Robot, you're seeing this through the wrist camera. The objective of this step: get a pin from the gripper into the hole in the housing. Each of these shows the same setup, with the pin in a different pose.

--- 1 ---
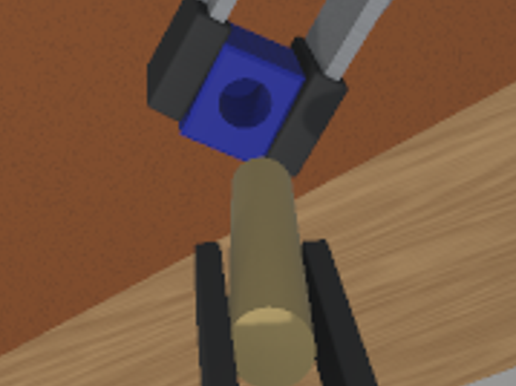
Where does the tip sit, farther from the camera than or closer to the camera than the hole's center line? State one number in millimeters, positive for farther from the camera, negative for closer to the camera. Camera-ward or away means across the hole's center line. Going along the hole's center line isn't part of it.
+4.7
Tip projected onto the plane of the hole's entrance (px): (247, 125)

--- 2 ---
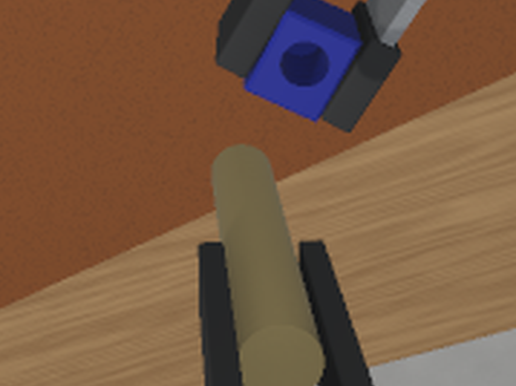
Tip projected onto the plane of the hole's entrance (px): (243, 66)

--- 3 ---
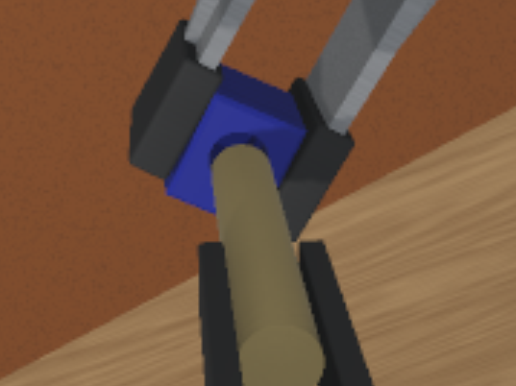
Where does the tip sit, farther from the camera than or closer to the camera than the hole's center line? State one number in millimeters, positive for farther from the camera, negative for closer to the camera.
0.0
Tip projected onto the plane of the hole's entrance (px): (238, 160)

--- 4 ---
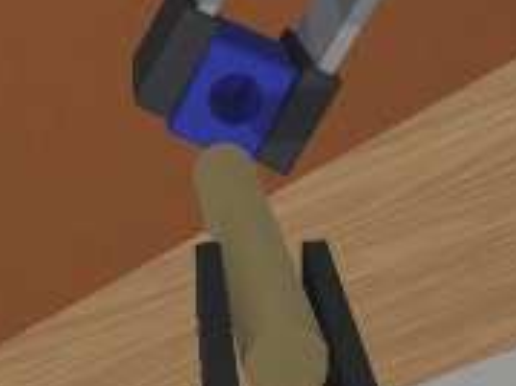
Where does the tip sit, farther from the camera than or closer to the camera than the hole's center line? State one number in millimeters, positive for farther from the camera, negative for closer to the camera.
+3.7
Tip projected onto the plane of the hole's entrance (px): (212, 124)

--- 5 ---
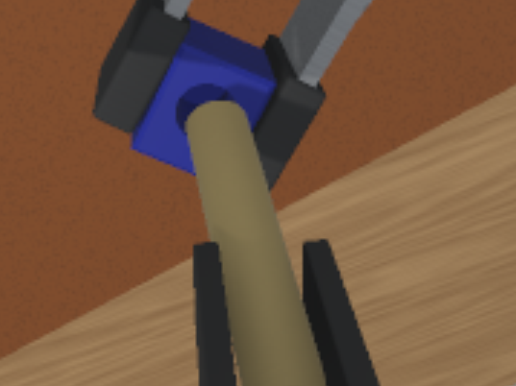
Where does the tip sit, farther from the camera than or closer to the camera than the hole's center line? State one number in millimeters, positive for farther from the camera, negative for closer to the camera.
+0.3
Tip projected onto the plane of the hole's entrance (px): (214, 113)

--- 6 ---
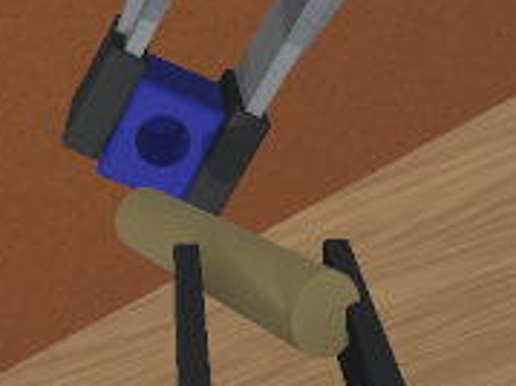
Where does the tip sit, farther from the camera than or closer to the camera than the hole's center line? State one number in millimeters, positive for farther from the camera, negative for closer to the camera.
+4.7
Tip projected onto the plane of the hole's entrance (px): (145, 163)
